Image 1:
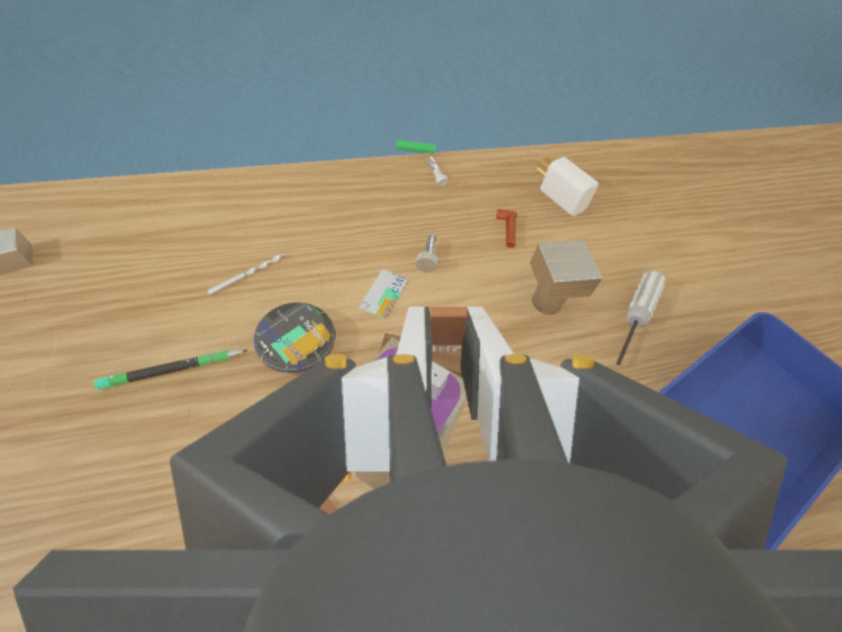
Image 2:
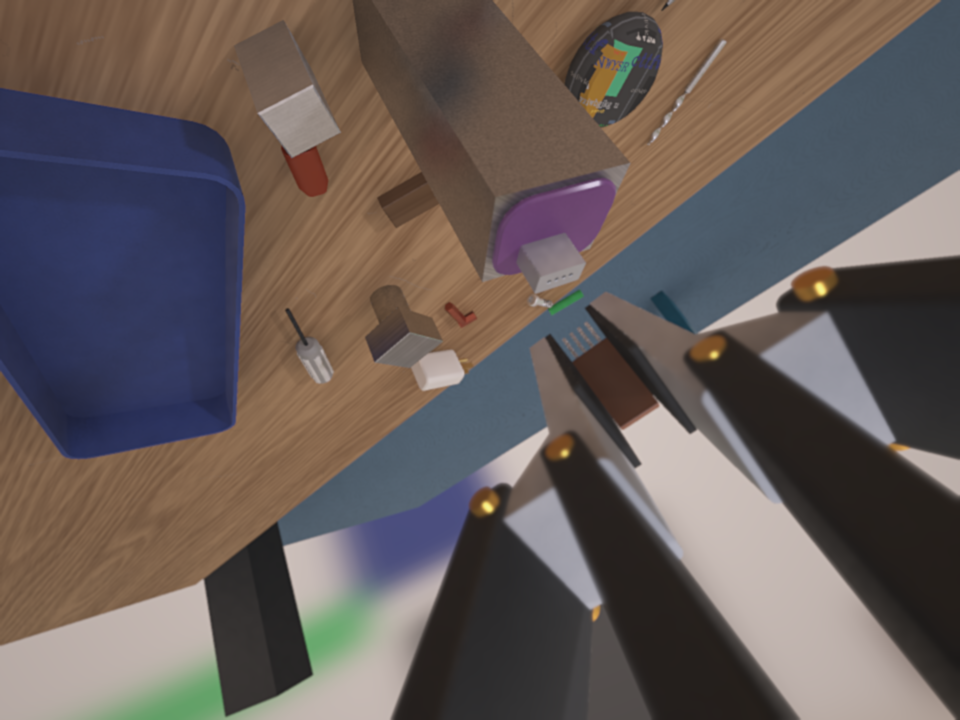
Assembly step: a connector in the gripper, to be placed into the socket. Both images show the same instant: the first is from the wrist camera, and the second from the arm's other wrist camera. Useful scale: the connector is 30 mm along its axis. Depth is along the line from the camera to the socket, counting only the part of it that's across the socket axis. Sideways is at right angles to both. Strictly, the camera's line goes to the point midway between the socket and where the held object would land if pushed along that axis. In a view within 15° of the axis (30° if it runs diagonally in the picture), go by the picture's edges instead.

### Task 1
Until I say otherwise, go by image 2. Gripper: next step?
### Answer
Tilt the connector's rear end 4.9° left and 6.2° away from the camera, pivoting on its leading end. Roll it 32.2° clockwise, as seen from its rear end. Move the connector 4.5 mm right. Then guide it straight in.

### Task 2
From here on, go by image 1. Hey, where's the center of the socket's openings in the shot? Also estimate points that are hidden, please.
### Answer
(427,369)

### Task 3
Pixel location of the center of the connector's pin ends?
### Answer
(444,350)

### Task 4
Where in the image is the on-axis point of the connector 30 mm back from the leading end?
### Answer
(448,311)

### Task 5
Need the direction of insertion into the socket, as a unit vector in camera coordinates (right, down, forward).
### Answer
[-0.09, 0.55, 0.83]

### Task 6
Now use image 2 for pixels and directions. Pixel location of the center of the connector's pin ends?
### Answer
(574,331)

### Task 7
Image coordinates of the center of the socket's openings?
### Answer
(560,278)

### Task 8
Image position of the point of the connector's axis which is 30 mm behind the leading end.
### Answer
(640,417)

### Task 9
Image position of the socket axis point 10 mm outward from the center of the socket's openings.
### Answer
(576,304)

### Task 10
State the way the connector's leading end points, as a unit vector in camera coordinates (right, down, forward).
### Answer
[-0.44, -0.75, 0.49]

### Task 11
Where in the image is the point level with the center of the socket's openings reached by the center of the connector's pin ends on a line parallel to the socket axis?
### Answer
(546,286)

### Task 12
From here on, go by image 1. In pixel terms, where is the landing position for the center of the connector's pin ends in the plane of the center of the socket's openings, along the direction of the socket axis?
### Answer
(438,370)

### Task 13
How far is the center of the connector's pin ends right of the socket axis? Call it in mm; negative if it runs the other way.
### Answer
4.5

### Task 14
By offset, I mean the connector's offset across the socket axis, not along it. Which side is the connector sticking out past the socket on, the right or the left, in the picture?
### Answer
right
